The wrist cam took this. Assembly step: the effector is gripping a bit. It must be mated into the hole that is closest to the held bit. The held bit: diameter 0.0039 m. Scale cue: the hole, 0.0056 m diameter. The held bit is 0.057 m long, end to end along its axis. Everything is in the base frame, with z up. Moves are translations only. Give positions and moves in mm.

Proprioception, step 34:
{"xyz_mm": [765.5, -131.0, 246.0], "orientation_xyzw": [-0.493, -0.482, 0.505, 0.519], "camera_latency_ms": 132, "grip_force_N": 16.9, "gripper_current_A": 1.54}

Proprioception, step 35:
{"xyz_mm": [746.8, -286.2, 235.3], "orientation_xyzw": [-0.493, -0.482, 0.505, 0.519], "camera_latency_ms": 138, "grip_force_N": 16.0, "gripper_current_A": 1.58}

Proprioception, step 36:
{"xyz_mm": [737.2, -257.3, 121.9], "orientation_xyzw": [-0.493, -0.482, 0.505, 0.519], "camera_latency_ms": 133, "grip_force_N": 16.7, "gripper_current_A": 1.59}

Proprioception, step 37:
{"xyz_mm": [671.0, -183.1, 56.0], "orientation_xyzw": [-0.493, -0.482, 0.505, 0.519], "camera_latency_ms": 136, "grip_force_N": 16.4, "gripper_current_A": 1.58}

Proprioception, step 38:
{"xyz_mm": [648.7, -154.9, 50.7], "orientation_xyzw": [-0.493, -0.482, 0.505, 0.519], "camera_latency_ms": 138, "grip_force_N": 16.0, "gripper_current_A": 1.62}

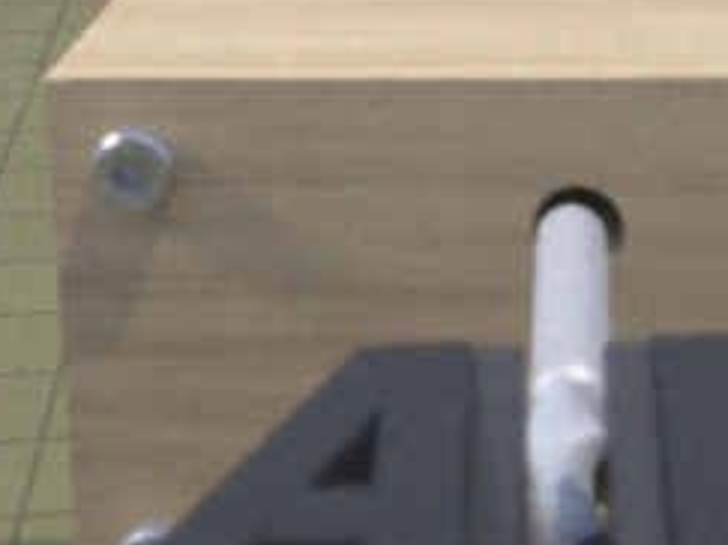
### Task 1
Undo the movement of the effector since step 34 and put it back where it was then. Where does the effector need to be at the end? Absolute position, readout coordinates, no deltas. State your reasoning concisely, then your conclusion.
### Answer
Now at [648.7, -154.9, 50.7]
Move by [116.8, 23.9, 195.3]
x: 648.7 + 116.8 = 765.5
y: -154.9 + 23.9 = -131.0
z: 50.7 + 195.3 = 246.0
So: [765.5, -131.0, 246.0]

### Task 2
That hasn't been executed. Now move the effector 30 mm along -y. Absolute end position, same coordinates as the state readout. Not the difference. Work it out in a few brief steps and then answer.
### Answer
Now at [648.7, -154.9, 50.7]
Move by [0.0, -30.0, 0.0]
x: 648.7 + 0.0 = 648.7
y: -154.9 - 30.0 = -184.9
z: 50.7 + 0.0 = 50.7
So: [648.7, -184.9, 50.7]

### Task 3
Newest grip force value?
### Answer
16.0 N
